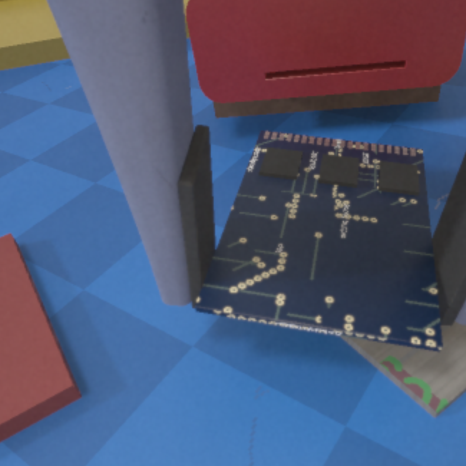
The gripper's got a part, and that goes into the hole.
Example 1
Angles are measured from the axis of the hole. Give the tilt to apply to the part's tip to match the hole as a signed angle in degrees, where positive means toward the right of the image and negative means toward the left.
-7°
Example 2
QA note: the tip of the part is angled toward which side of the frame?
Right
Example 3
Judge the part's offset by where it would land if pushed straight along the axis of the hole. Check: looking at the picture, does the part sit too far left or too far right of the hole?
Too far left
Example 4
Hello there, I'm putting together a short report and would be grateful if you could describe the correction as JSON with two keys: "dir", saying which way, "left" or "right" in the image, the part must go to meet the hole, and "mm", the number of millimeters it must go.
{"dir": "right", "mm": 0.9}
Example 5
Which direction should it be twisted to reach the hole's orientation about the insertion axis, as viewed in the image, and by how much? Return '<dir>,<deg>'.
counterclockwise,8
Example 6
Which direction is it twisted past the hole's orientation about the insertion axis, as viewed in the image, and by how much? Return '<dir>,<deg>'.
clockwise,8
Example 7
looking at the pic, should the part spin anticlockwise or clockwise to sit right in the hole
anticlockwise
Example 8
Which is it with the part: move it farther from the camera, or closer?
Move it closer to the camera, 5.2 mm.
